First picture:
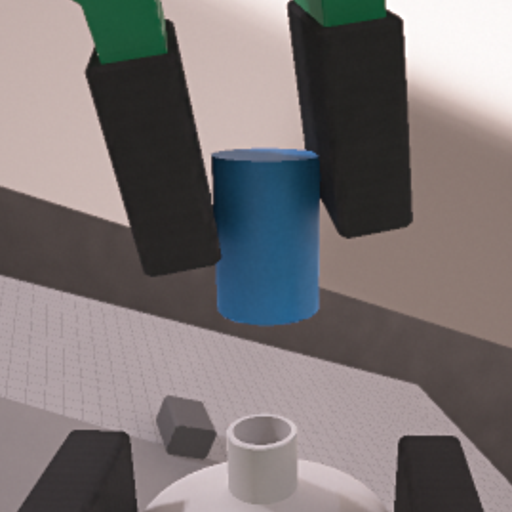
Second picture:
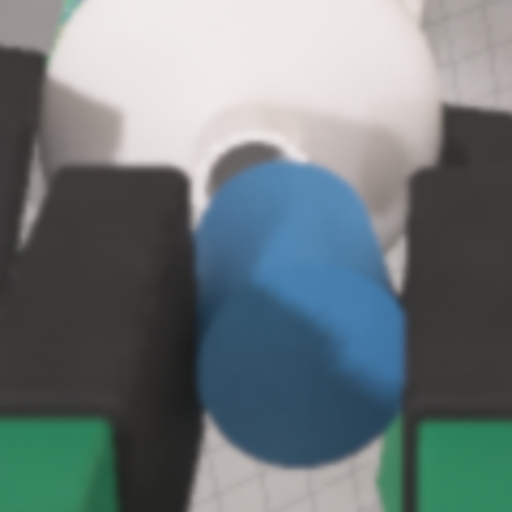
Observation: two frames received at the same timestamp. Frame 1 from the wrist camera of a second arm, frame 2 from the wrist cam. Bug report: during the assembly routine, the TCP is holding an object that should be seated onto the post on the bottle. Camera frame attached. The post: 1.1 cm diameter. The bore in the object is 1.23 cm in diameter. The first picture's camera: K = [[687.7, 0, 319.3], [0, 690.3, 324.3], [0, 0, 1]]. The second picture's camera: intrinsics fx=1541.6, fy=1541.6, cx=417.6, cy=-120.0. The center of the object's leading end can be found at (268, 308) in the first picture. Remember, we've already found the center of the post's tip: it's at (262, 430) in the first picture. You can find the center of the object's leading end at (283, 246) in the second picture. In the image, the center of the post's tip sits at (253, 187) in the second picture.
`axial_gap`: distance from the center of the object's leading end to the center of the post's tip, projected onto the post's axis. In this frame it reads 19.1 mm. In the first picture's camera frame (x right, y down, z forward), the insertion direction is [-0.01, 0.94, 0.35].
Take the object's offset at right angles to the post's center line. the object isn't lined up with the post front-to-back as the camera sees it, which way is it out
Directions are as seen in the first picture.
back, away from the camera

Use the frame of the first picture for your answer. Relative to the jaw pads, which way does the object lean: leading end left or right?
Left
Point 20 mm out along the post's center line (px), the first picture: (259, 306)
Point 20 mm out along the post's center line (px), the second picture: (267, 270)
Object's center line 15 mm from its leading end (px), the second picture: (299, 323)
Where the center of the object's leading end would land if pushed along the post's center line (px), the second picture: (269, 170)
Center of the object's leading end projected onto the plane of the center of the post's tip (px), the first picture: (270, 424)

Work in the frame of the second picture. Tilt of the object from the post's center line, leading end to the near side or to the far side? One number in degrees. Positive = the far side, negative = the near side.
0

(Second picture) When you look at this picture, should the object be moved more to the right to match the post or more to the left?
left

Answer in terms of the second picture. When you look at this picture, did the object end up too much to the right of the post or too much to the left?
right

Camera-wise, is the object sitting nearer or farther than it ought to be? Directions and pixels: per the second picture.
nearer

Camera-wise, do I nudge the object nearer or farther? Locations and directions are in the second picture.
farther
